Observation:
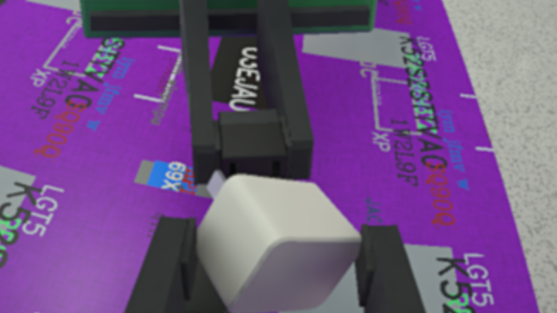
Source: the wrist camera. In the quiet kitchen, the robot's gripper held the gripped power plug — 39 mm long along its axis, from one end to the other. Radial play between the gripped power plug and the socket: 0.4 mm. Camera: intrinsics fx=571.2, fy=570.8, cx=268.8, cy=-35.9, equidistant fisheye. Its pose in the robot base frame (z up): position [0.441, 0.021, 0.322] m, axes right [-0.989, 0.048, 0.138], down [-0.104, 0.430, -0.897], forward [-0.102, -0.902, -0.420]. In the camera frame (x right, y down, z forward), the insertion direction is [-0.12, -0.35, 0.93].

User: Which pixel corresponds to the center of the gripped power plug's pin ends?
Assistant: (231, 180)
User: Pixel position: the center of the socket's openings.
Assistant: (255, 170)
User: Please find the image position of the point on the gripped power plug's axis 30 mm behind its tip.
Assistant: (281, 252)
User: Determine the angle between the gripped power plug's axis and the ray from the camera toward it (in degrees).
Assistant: 48°
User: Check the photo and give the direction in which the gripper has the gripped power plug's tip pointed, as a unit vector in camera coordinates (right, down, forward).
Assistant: [-0.46, -0.33, 0.82]
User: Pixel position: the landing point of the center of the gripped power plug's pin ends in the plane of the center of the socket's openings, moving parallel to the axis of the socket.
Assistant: (229, 163)
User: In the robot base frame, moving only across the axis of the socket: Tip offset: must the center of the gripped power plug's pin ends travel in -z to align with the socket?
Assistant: yes
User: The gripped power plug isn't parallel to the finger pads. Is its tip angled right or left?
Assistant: left
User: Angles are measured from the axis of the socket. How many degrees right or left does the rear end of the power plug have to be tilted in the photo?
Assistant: 20° left.
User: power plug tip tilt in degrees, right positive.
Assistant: -20
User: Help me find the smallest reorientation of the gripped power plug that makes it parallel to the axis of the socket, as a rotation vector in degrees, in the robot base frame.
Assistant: [-2, 2, -21]
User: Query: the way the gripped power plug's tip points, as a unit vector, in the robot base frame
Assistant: [0.41, -0.91, -0.11]
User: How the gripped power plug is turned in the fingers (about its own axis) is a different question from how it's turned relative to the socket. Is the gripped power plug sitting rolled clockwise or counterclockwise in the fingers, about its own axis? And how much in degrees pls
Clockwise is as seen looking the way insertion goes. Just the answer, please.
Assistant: clockwise, 29°
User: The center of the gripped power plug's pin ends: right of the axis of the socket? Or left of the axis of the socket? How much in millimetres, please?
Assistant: left, 7.3 mm
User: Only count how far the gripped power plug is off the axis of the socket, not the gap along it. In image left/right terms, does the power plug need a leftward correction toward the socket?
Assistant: No
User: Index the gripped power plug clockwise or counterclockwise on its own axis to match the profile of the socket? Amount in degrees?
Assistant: counterclockwise, 29°
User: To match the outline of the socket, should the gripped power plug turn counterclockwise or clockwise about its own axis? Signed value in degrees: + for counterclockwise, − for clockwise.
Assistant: +29
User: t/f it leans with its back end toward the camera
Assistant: false
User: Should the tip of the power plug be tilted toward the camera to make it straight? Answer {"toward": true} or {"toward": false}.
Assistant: {"toward": false}
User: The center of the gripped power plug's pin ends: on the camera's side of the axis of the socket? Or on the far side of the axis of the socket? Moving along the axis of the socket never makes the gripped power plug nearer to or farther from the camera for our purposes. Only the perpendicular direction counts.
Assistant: camera's side
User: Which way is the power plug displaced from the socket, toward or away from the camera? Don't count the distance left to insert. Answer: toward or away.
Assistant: toward
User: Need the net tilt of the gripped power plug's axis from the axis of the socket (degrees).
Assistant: 21°
